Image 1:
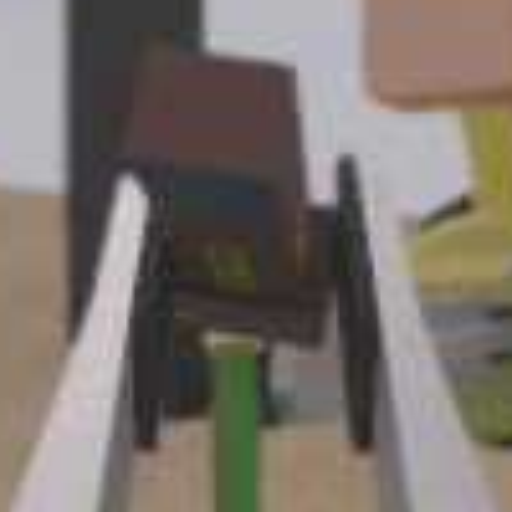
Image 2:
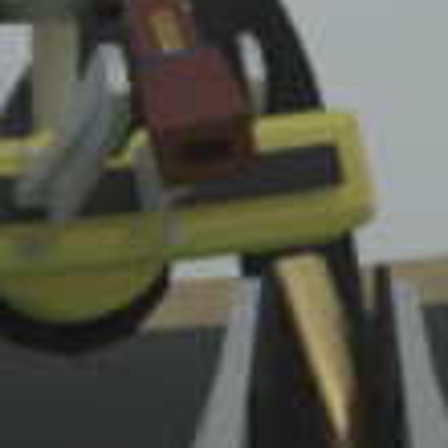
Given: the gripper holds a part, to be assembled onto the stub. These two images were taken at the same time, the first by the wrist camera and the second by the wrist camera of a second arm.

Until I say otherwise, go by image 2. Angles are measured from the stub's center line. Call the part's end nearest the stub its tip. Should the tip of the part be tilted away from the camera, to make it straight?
Yes

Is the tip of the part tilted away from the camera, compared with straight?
No

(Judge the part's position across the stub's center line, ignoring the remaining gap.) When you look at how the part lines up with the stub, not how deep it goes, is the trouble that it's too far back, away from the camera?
Yes

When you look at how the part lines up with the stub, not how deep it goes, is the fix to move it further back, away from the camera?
No
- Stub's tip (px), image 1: (233, 337)
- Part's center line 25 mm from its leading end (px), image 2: (174, 68)

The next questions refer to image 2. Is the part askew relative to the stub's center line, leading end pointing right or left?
Right
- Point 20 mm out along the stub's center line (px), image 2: (248, 132)
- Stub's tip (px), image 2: (292, 260)
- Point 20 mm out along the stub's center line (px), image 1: (232, 246)
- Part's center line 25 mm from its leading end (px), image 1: (247, 237)

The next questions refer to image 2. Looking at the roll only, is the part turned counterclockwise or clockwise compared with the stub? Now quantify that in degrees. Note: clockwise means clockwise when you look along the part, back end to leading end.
11 degrees clockwise
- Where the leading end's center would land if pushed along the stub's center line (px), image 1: (263, 399)
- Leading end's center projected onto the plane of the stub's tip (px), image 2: (253, 298)

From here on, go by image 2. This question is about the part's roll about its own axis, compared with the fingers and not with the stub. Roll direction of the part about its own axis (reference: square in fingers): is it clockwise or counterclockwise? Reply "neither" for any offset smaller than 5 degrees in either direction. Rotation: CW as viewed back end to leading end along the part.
Clockwise
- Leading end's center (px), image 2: (206, 151)
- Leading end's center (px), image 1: (264, 292)

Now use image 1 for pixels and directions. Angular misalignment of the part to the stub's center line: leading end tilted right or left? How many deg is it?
4 degrees right

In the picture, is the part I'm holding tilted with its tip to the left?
No
